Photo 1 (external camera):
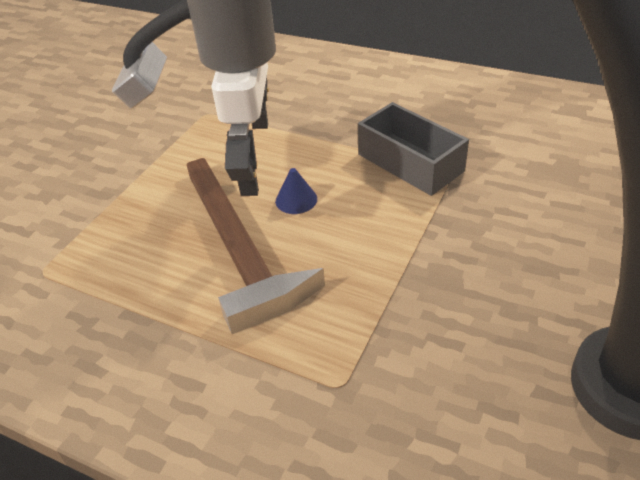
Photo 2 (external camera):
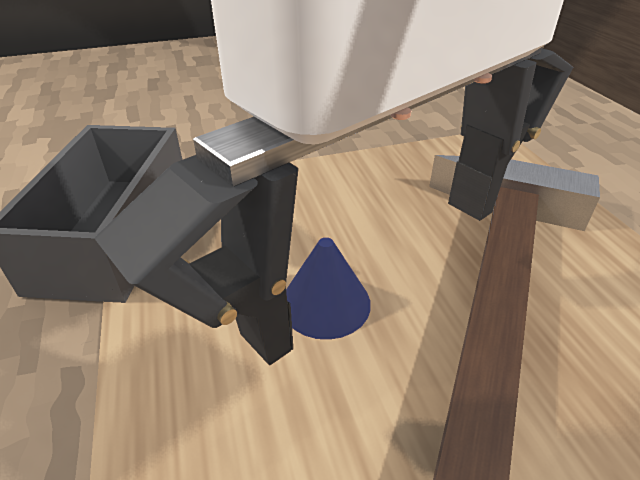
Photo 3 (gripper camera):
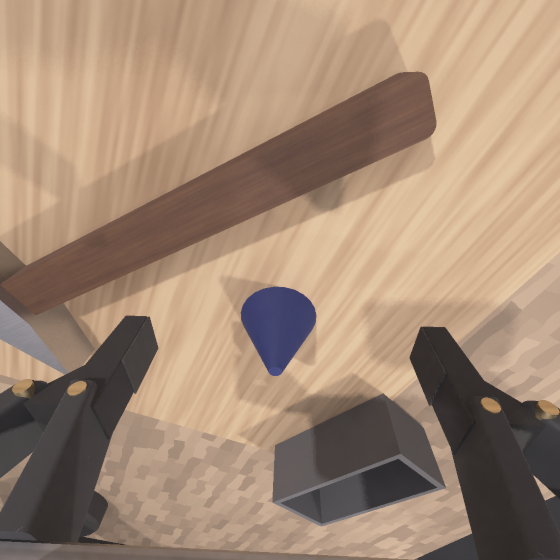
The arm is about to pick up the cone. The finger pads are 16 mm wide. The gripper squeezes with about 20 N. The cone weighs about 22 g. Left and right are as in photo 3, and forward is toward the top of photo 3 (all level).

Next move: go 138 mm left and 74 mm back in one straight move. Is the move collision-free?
Yes
